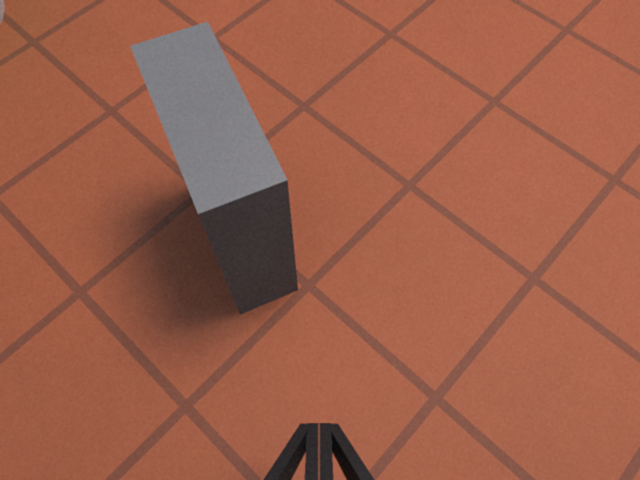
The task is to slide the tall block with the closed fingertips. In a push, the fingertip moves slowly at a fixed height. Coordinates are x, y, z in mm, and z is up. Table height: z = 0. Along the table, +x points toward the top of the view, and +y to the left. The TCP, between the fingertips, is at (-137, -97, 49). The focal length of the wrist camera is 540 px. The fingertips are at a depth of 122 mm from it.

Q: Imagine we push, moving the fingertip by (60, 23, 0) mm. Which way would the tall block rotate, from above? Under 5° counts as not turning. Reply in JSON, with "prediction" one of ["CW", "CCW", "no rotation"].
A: {"prediction": "no rotation"}
